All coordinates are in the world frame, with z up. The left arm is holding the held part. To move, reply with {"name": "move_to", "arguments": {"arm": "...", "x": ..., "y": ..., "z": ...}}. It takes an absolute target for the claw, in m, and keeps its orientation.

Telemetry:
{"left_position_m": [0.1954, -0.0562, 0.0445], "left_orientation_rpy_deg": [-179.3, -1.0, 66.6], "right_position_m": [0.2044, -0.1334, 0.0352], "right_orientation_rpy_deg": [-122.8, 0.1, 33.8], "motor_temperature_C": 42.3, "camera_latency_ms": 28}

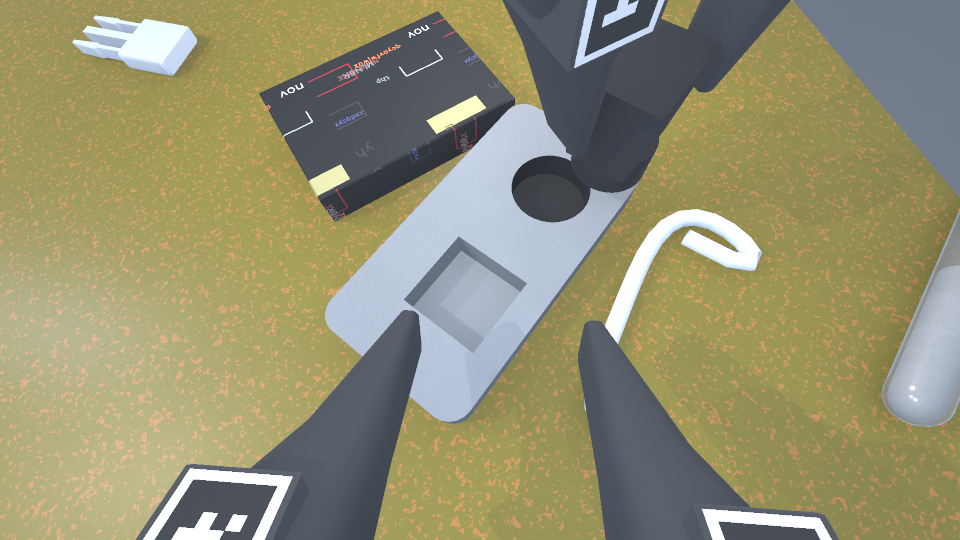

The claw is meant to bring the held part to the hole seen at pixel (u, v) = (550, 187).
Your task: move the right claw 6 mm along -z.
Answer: {"name": "move_to", "arguments": {"arm": "right", "x": 0.2044, "y": -0.1334, "z": 0.0292}}
